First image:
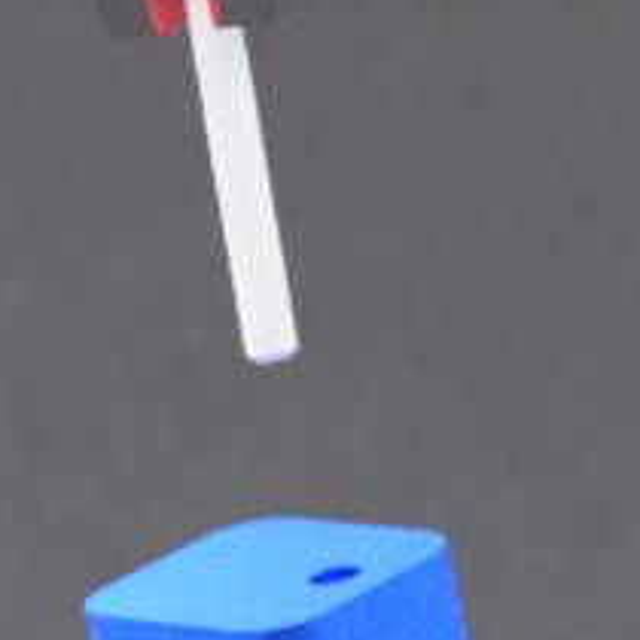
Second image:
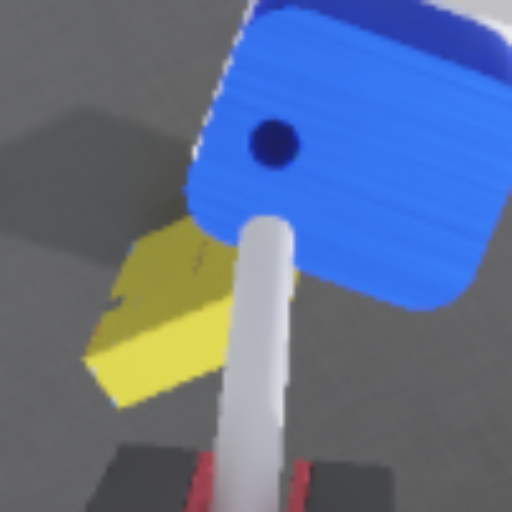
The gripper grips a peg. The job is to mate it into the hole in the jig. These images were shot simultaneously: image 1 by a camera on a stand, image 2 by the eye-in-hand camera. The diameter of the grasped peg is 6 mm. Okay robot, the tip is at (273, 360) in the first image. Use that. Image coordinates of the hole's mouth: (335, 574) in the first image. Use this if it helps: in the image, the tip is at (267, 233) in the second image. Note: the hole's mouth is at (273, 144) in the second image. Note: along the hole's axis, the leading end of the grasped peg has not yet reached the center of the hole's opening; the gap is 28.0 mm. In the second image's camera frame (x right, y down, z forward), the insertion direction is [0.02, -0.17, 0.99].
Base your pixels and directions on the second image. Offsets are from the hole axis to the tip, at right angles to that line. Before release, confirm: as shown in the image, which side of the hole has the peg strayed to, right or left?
Right

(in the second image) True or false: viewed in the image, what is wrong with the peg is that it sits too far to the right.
True
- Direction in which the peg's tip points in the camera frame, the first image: [0.17, 0.98, 0.05]
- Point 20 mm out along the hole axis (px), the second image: (256, 201)
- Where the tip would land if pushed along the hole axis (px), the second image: (289, 149)
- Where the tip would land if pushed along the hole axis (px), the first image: (322, 573)

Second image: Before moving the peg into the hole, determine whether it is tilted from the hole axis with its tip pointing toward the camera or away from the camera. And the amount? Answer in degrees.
Toward, 10°
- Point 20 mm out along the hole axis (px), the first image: (300, 421)

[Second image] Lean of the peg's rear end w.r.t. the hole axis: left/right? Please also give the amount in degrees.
Right, 6°

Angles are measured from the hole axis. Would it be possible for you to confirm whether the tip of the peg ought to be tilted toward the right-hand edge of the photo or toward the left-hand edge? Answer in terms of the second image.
It ought to be tilted toward the right-hand edge.
